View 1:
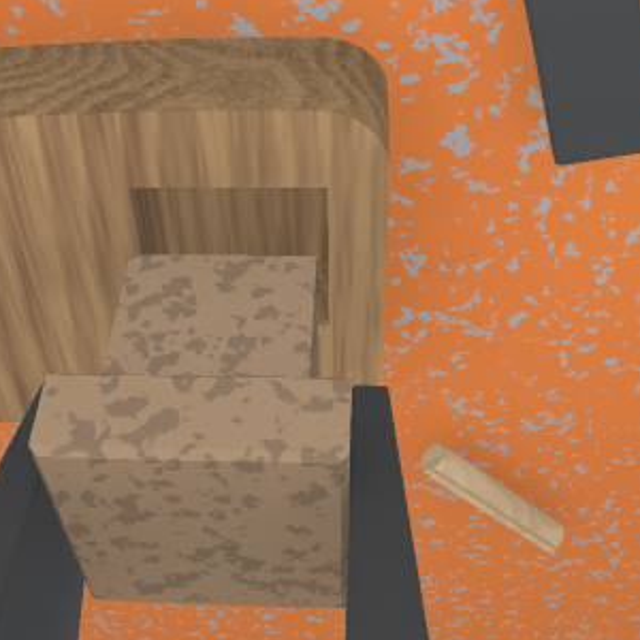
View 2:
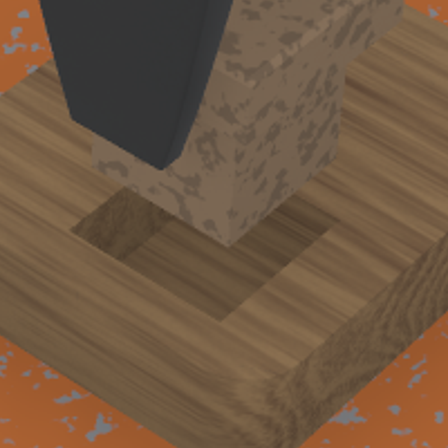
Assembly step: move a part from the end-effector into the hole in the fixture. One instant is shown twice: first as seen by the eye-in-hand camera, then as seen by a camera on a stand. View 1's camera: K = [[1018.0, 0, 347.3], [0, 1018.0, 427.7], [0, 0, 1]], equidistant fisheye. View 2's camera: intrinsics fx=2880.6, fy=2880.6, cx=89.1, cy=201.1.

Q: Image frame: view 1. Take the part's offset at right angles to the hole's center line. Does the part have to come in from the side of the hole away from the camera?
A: No
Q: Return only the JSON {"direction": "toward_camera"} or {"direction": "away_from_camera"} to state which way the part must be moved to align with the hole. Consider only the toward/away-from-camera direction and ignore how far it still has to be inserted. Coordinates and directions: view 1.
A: {"direction": "away_from_camera"}
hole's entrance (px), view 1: (234, 260)
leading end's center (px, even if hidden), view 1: (230, 314)
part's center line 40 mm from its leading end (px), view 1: (203, 531)
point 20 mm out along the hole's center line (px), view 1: (222, 348)
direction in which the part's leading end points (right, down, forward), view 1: [0.02, -0.79, 0.61]
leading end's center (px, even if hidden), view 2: (213, 167)
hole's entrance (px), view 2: (204, 225)
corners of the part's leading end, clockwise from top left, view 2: (102, 171), (201, 94), (325, 163), (226, 245)
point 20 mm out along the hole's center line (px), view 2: (210, 133)
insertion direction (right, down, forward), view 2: [-0.02, 0.73, 0.68]
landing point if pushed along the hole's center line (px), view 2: (209, 232)
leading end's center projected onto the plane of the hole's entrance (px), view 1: (238, 252)
